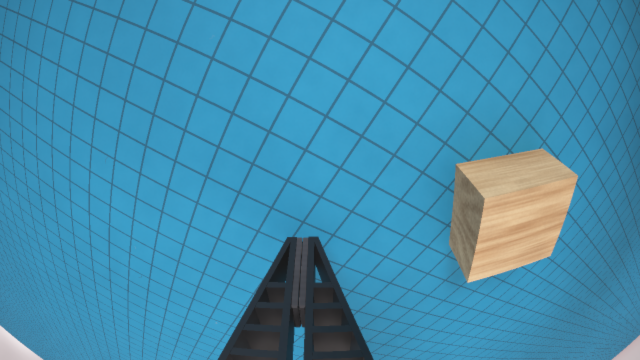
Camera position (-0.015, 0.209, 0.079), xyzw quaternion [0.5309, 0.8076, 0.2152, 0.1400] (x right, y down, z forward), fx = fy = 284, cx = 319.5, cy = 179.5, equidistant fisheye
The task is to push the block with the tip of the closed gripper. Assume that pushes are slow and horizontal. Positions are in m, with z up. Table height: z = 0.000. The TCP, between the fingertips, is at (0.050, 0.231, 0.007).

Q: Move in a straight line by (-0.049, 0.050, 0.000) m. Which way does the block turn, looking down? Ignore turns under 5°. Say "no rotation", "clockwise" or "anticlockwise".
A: clockwise

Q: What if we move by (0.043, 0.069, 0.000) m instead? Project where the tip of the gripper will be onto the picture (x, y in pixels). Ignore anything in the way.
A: (398, 336)

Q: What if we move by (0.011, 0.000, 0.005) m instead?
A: (292, 278)
